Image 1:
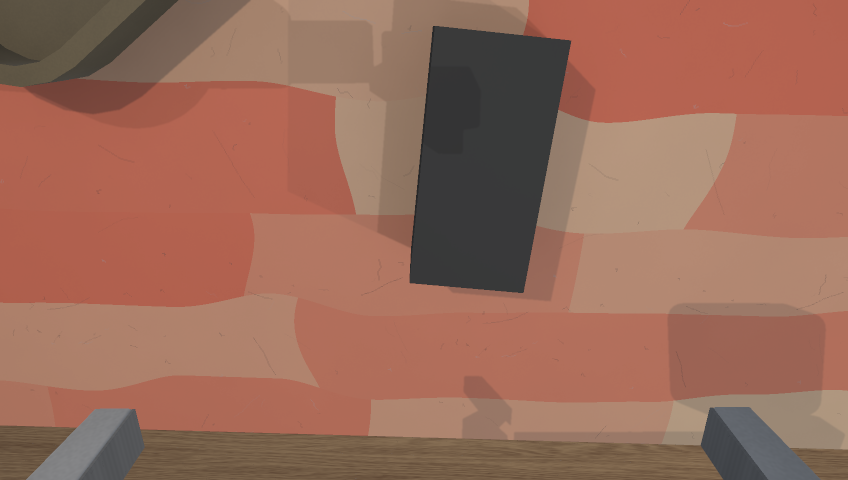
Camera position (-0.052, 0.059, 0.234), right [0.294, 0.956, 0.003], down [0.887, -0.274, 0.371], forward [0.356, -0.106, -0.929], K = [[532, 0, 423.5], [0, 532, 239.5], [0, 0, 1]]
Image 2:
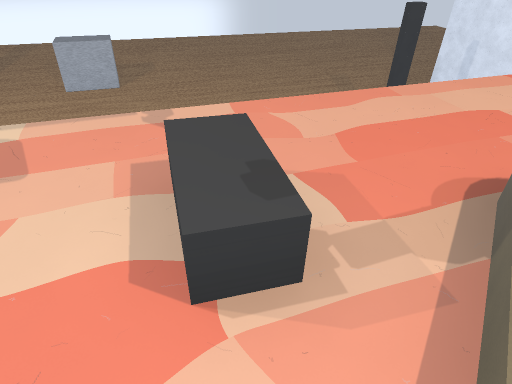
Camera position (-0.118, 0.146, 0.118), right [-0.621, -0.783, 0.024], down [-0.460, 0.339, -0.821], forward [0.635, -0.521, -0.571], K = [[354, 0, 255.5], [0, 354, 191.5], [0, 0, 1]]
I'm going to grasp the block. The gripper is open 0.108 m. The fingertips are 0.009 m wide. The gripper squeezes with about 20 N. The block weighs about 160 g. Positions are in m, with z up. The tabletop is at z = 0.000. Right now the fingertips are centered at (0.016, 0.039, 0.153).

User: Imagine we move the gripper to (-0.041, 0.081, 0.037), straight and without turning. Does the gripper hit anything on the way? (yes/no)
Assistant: no

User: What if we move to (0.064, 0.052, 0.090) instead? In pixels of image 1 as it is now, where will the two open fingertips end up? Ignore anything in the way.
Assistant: (338, 395) and (666, 394)

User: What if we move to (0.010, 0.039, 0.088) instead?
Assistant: (236, 260) and (596, 259)
